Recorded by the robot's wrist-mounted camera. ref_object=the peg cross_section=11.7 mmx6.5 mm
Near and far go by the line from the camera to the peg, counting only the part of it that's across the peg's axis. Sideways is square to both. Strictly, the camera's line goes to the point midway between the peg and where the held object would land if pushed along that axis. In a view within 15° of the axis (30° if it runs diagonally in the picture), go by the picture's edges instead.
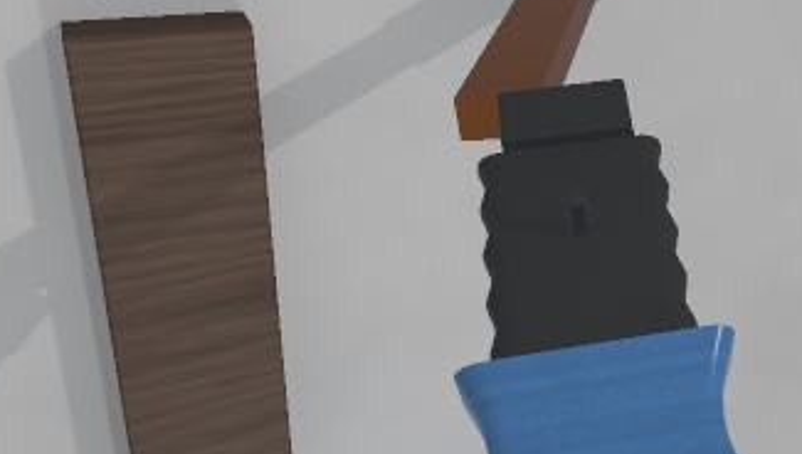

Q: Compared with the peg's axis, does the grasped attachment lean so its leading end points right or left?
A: left

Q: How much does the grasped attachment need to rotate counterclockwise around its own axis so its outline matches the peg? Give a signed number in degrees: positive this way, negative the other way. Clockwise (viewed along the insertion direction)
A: 3

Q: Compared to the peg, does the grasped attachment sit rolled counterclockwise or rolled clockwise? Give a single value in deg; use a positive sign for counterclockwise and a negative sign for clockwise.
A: -3

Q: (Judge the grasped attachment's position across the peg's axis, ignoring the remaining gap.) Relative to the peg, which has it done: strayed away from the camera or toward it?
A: toward

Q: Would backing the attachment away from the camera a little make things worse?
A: No

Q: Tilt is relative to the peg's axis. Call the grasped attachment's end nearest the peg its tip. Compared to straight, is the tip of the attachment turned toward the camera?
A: Yes

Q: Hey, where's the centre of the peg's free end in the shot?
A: (498, 118)

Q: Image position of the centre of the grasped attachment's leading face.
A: (564, 111)

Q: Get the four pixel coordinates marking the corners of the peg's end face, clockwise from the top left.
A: (453, 98), (537, 95), (542, 137), (460, 140)

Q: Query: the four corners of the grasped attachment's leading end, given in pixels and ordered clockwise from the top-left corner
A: (496, 91), (624, 76), (626, 130), (506, 144)

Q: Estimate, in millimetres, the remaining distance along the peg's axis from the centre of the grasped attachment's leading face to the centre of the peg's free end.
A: 4.1 mm

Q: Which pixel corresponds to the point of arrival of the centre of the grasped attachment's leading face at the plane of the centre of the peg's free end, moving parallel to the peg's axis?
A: (568, 99)

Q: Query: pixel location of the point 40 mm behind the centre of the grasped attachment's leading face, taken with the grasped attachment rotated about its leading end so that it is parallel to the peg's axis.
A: (503, 279)
